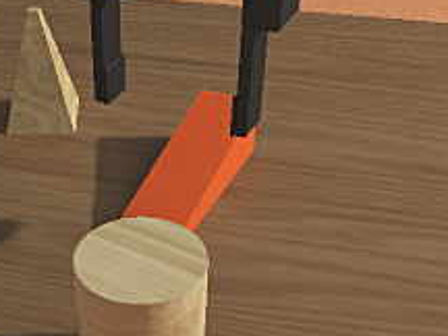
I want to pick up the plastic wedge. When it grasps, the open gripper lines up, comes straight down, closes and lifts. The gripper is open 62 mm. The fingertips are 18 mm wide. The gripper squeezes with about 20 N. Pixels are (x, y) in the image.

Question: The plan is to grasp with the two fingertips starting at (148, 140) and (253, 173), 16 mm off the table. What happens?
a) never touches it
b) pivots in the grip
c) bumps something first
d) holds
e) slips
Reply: d
